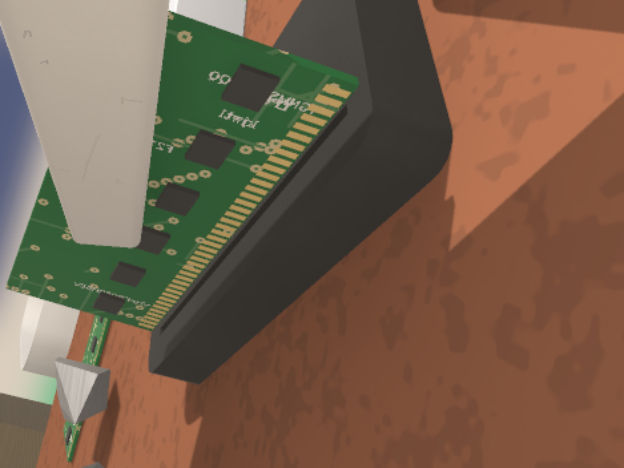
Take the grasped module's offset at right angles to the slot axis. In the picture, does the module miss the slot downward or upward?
It misses upward in the picture.

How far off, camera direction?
9.1 mm too close to the camera.

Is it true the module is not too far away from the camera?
Yes

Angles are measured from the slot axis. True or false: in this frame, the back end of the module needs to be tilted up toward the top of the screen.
False

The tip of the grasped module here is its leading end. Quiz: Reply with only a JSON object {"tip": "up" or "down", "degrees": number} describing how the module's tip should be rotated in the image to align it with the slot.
{"tip": "up", "degrees": 2}

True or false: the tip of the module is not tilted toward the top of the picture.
True
